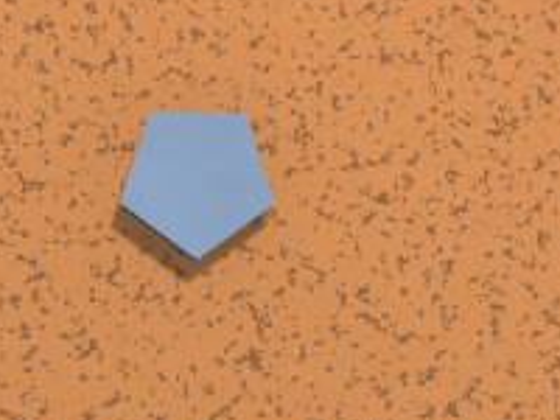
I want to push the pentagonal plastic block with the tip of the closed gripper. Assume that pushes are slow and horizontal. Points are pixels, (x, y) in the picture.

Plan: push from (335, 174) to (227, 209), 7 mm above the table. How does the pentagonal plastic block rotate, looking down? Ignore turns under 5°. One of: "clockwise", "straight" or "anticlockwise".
clockwise
